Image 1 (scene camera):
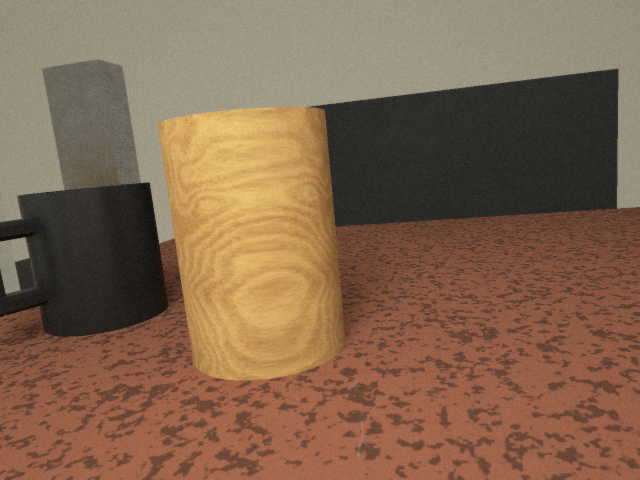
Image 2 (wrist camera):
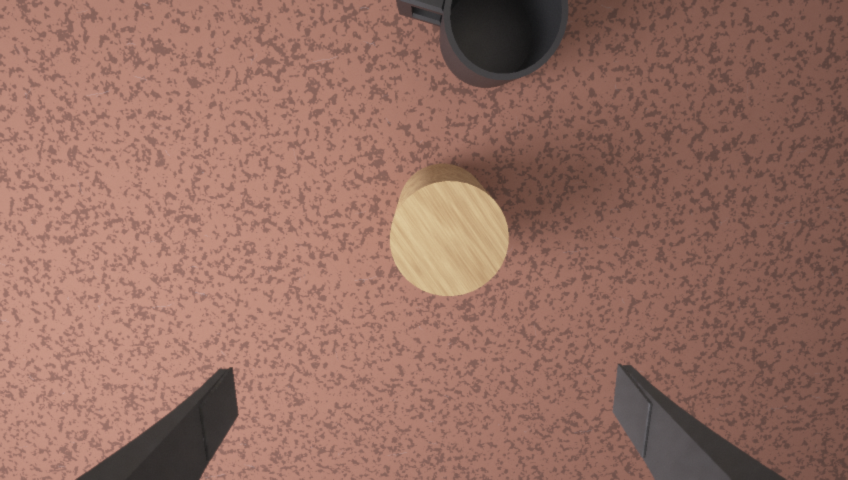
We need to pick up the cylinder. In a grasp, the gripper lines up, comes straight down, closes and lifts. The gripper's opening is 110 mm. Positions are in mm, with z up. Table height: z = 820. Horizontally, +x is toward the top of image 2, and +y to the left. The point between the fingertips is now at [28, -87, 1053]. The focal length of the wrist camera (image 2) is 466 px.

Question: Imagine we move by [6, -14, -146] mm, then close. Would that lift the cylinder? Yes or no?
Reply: Yes

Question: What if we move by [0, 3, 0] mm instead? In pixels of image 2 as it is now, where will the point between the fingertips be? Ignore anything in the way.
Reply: [414, 390]

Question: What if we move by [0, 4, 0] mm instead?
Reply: [411, 389]
